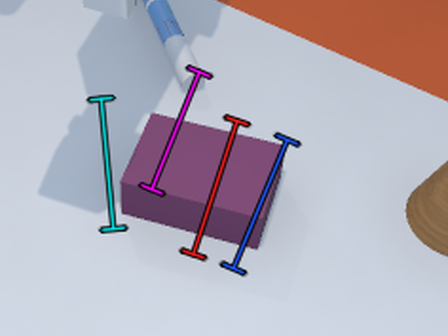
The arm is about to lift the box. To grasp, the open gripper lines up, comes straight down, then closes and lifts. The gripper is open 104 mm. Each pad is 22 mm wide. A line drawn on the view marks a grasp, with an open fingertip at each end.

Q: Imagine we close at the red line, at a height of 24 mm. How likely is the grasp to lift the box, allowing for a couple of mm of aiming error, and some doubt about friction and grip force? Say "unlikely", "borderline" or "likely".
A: likely
